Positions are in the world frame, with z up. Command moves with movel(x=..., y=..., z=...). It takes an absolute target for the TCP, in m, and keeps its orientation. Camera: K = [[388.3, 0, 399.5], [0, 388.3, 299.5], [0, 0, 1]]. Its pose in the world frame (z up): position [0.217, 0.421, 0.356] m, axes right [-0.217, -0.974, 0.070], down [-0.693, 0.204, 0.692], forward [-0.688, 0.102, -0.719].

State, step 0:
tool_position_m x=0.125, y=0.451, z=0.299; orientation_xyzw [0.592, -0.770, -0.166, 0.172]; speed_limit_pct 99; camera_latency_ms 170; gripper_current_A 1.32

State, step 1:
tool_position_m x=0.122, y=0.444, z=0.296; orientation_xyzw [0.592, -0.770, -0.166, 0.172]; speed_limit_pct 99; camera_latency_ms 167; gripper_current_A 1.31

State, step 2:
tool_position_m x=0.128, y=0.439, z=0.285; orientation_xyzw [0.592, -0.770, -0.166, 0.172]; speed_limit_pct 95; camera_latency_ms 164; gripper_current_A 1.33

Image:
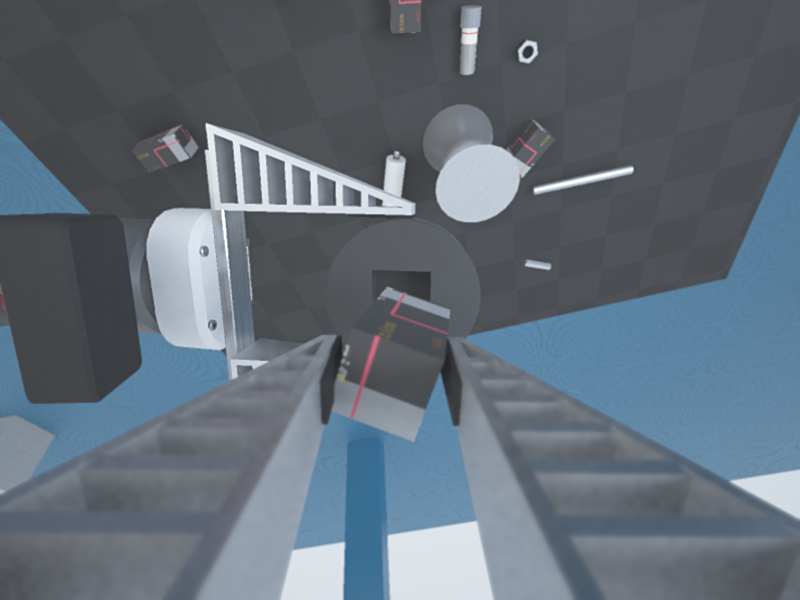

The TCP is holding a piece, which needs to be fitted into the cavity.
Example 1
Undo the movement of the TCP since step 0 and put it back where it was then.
movel(x=0.125, y=0.451, z=0.299)
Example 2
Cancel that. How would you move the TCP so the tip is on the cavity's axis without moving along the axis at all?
movel(x=0.132, y=0.442, z=0.283)
